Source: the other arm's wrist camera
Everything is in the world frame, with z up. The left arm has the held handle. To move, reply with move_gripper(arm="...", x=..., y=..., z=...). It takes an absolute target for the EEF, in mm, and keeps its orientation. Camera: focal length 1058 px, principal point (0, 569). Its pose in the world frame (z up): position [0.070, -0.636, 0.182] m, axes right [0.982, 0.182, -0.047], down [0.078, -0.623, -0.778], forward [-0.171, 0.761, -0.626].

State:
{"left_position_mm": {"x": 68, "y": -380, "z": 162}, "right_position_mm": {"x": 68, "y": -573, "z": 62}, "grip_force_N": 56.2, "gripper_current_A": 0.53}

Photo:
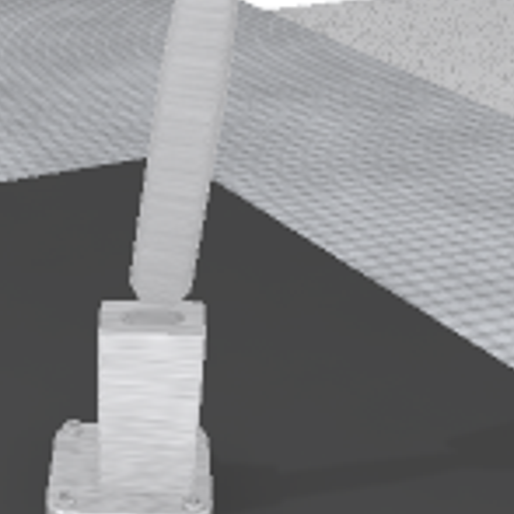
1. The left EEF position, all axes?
{"x": 68, "y": -380, "z": 162}
